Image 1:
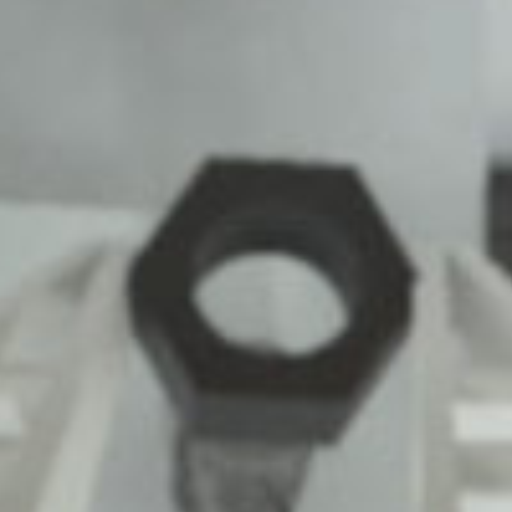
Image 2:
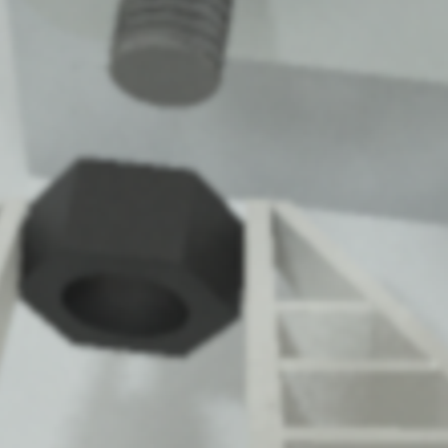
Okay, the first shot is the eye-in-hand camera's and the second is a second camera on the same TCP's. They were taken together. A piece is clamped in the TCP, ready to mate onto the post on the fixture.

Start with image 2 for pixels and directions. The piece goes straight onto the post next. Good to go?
Yes. It's lined up and straight, so push it straight on.
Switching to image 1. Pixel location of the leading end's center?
(266, 328)
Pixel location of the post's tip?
(253, 402)
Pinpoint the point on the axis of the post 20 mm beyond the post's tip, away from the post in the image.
(276, 289)
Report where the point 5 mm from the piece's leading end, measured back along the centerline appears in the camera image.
(272, 298)
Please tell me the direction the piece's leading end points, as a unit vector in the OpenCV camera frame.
[-0.15, 0.36, 0.92]
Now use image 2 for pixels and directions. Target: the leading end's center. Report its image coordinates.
(140, 213)
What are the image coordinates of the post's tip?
(163, 77)
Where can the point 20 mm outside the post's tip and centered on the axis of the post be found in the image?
(127, 284)
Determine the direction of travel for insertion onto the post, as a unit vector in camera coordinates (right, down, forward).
[0.11, -0.87, 0.48]
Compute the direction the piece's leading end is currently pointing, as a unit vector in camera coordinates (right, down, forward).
[0.11, -0.87, 0.48]
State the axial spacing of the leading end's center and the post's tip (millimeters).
13.4 mm
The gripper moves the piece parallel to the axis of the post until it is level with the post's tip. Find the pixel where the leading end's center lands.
(164, 78)
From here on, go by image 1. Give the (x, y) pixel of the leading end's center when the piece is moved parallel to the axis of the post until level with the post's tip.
(252, 401)
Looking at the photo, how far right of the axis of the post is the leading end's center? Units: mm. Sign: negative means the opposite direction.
-0.1
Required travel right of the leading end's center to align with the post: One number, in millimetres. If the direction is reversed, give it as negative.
0.1
